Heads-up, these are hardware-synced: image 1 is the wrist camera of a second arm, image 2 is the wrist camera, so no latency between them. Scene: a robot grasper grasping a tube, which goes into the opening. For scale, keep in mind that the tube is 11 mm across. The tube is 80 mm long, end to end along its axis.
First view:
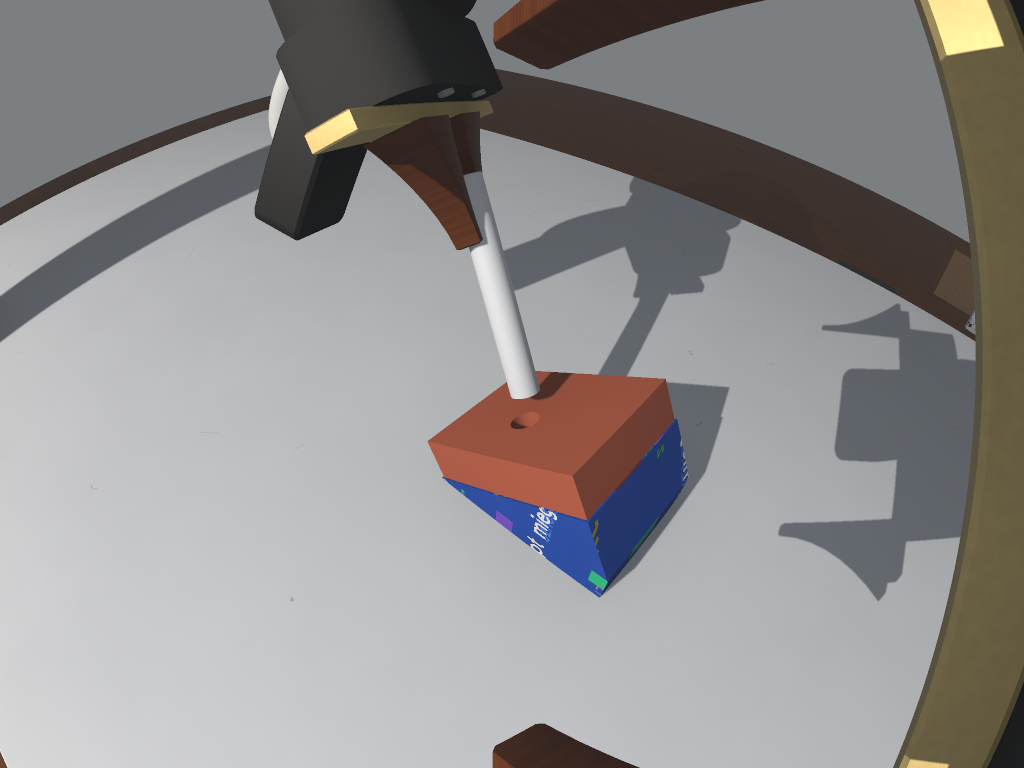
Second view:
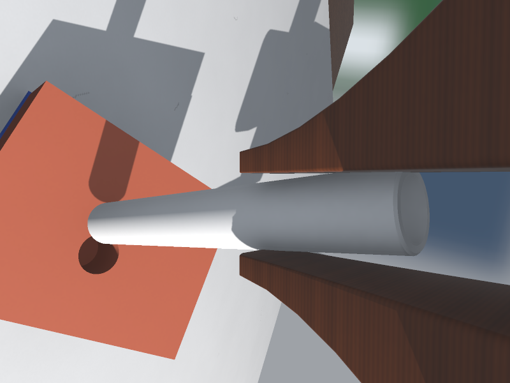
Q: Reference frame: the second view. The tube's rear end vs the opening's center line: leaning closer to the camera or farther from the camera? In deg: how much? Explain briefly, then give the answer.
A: Tip at (108, 223)
50 mm back along its center line: (237, 217)
If it were straight, that would be at (226, 238)
The difference has a component of 6.9 px farther from the camera
At about 4.43 px/mm, that's 6.9 / 4.43 = 1.6 mm
Its rear end leans asin(1.6 / 50) = 2° that way, so its tip points closer to the camera
=> farther, 2°

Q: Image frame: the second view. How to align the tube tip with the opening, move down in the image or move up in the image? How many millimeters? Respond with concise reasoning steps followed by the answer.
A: Tip at (108, 223), opening at (99, 253)
Gap along the axis ≈ 6.6 mm
Pushed straight in, it lands at (98, 221)
Its miss has a component of 31.3 px up in the image
Scale that way ≈ 3.63 px/mm
Offset = 31.3 / 3.63 = 8.6 mm
=> down, 8.6 mm

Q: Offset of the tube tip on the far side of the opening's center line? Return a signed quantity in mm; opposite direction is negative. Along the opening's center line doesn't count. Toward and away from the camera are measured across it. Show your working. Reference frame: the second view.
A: The second view: tip at (108, 223), opening at (99, 253)
The first view: tip at (525, 392), opening at (525, 420)
Let g be the gap along the axis, d the offset away from the second view's camera, and s the offset downward in the second view
s ≈ -8.6 mm
In the second view it looks -0.8 mm out along the axis: 0.38 g + 0.92 d + 0.09 s = -0.8
In the first view it looks 9.6 mm out along the axis: 0.9 g - 0.29 d - 0.34 s = 9.6
Solving: g = 6.5 mm, d = -2.7 mm
=> -2.7

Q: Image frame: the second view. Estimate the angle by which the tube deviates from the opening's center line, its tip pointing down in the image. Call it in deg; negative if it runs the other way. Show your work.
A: Tip at (108, 223)
50 mm back along its center line: (237, 217)
If it were straight, that would be at (226, 238)
The difference has a component of 23.3 px up in the image
At about 5.79 px/mm, that's 23.3 / 5.79 = 4.0 mm
Its rear end leans asin(4.0 / 50) = 5° that way, so its tip points down in the image
=> +5
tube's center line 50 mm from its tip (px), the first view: (489, 260)
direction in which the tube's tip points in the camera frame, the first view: [0.25, 0.91, 0.34]
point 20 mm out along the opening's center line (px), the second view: (131, 263)
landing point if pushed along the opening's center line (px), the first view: (530, 407)

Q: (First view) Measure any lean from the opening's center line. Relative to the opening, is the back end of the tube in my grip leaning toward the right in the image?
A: Yes

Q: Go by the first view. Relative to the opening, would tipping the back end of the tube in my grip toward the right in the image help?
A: No

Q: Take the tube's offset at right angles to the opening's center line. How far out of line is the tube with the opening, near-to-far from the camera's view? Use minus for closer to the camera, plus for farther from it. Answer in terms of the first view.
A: +8.4 mm

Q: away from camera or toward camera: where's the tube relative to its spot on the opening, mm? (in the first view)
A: away from camera, 8.4 mm
